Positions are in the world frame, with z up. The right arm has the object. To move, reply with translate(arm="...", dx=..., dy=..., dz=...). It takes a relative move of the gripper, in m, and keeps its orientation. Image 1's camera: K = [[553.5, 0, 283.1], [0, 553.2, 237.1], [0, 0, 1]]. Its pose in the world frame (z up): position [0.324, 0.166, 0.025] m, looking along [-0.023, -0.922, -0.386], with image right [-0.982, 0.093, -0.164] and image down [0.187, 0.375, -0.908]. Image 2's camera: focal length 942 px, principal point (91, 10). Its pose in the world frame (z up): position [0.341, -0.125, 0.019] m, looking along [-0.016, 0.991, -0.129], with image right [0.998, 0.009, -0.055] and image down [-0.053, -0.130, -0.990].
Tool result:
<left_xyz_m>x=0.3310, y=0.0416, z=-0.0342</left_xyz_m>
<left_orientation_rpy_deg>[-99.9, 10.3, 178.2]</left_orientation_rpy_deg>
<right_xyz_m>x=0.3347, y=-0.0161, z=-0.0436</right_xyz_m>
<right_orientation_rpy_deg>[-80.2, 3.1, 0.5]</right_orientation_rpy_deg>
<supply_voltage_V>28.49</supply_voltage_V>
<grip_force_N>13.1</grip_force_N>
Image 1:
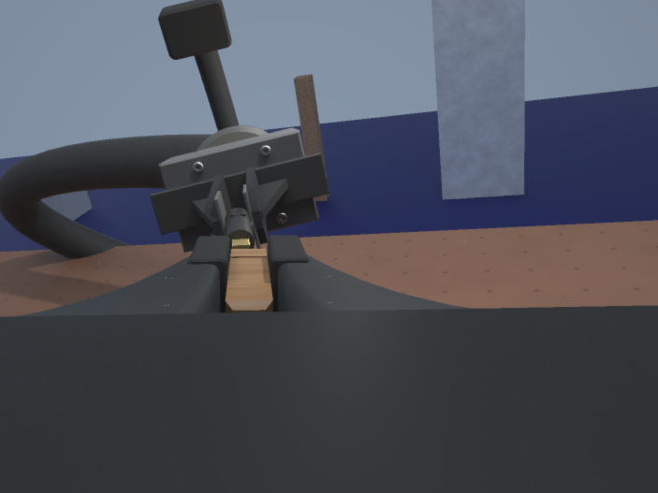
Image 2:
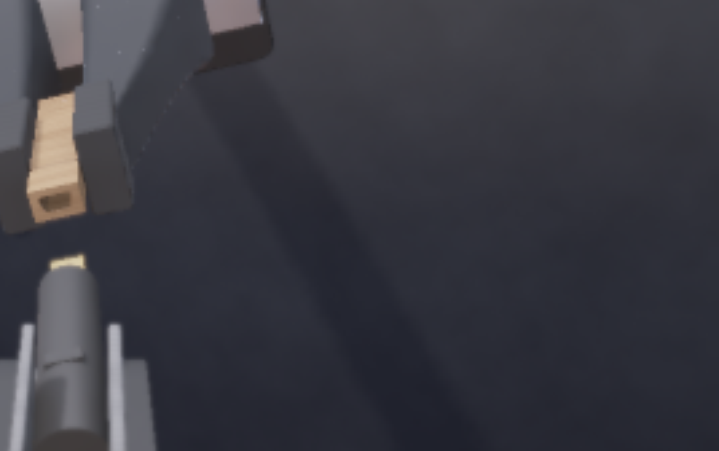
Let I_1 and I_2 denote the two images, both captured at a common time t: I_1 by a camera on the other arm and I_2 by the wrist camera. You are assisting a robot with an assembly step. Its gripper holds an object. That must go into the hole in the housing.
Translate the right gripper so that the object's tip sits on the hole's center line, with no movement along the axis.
translate(arm="right", dx=-0.0024, dy=-0.0002, dz=0.0010)
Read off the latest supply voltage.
28.49 V
